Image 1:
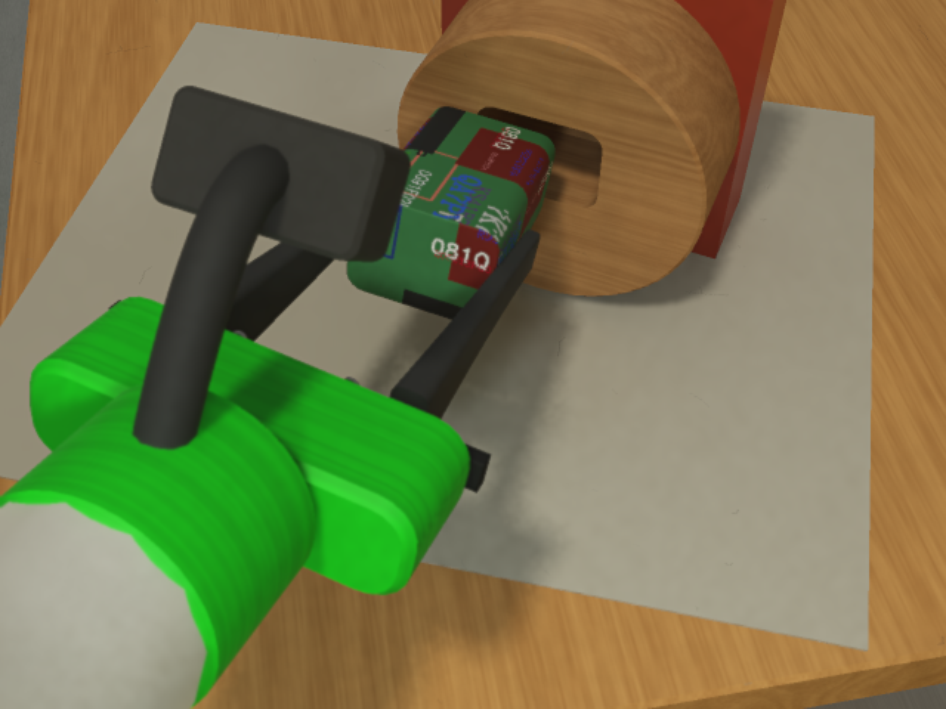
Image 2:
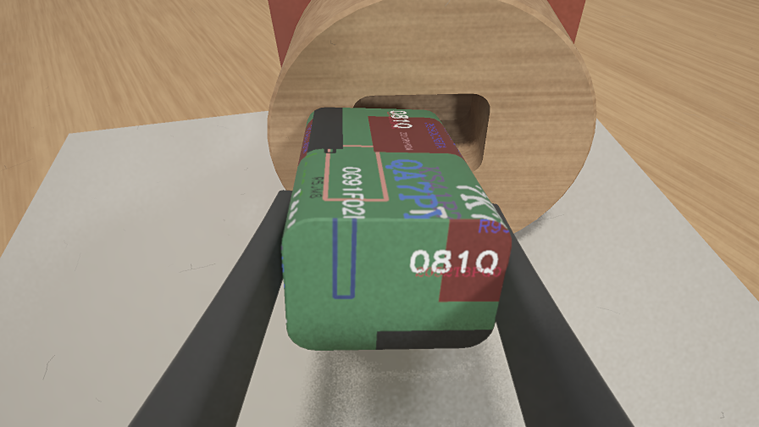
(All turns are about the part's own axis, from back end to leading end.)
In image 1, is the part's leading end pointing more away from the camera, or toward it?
Away
